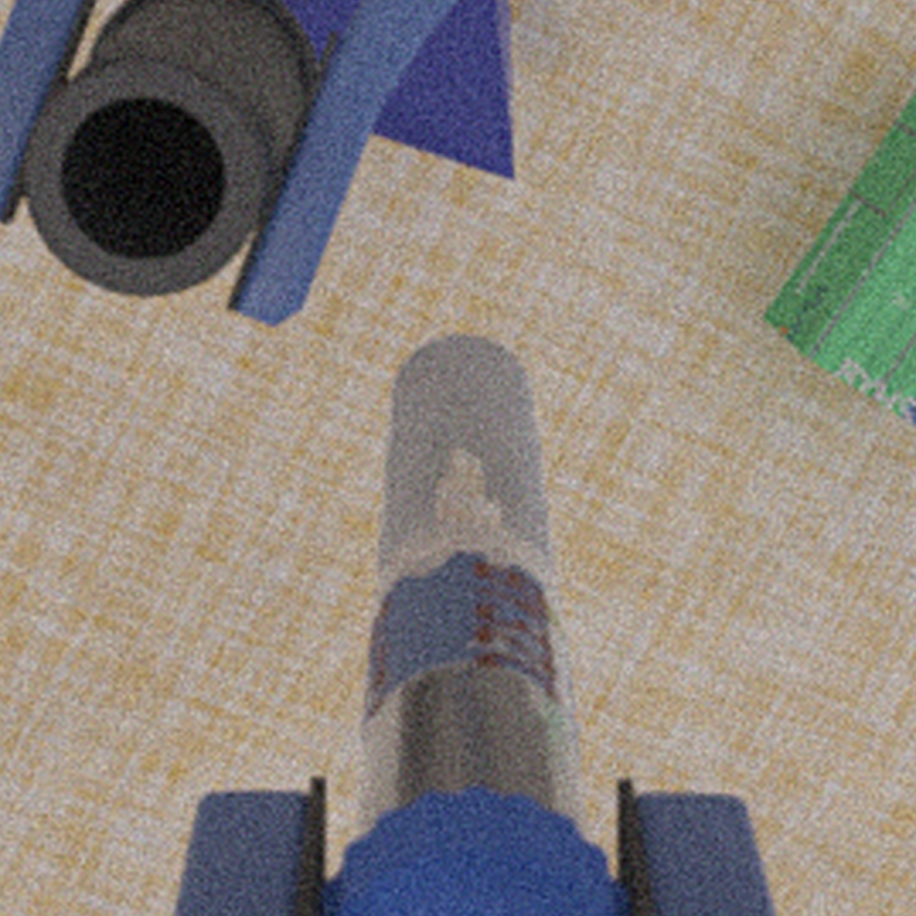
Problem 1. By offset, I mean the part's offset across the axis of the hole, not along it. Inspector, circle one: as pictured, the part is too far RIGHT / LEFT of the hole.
Right
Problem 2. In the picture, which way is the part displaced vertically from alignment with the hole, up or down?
Down
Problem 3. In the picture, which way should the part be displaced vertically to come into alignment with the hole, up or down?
Up
